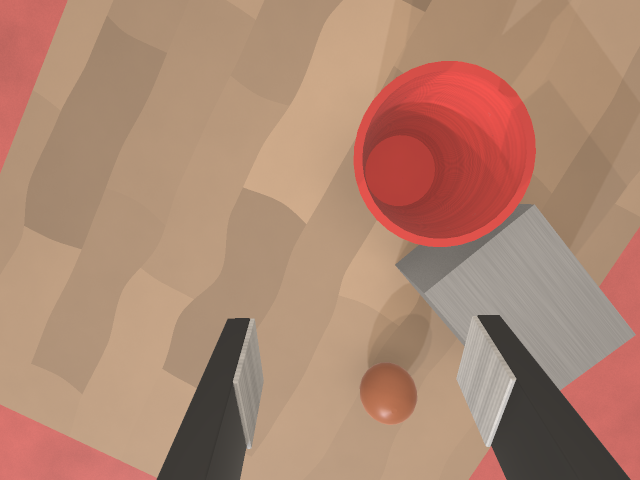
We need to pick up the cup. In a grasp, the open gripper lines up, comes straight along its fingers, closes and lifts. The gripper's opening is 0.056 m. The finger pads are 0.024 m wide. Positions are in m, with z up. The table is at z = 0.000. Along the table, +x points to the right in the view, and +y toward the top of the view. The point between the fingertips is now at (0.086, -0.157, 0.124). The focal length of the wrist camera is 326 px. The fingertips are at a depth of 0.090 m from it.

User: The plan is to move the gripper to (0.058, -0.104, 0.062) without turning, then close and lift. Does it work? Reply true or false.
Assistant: false

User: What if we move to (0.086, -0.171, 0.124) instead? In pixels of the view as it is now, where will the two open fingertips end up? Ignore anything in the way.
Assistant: (261, 398) and (460, 396)

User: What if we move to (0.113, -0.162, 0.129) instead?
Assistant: (360, 378) and (575, 376)

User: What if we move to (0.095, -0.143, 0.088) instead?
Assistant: (301, 270) and (448, 268)

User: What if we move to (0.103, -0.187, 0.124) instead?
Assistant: (320, 450) and (515, 448)

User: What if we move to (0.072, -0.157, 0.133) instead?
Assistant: (198, 367) and (423, 365)

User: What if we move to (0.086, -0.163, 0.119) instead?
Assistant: (263, 362) and (454, 359)
